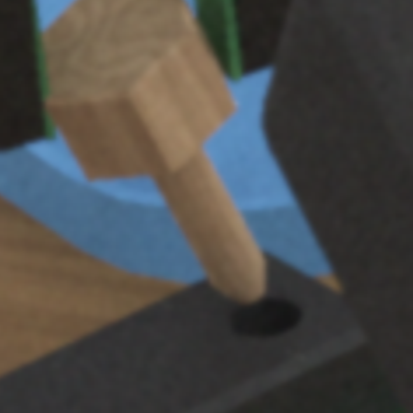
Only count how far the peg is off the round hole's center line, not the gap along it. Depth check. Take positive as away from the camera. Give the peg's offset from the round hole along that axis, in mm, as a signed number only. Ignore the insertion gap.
+4.5
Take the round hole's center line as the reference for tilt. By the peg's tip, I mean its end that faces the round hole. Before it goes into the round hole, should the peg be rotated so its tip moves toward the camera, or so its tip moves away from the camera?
It should be rotated so its tip moves toward the camera.
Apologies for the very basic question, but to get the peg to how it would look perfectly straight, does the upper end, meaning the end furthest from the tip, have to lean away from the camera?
Yes
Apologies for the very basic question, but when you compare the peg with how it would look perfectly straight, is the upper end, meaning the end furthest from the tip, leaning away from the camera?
No
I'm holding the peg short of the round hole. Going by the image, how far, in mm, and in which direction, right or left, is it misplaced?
1.4 mm, left
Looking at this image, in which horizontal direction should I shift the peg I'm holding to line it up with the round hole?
To the right.
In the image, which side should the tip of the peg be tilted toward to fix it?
Left
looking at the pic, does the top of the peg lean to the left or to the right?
left
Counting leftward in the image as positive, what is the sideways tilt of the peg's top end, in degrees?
16°
